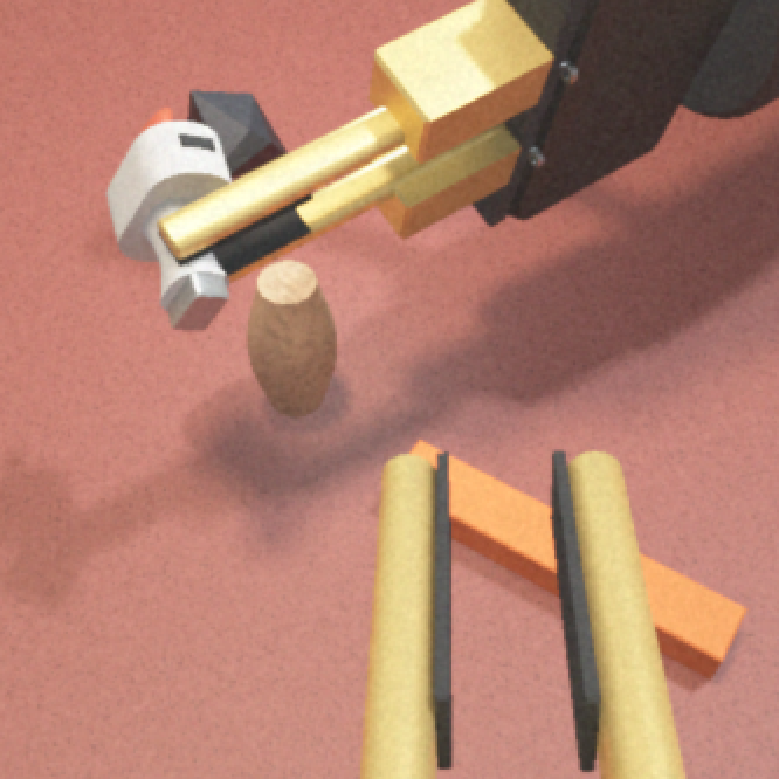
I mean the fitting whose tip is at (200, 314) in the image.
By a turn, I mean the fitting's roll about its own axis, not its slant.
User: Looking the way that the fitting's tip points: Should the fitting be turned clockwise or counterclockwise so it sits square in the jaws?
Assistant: clockwise

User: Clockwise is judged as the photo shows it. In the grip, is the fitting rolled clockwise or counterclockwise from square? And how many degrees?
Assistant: clockwise, 29°
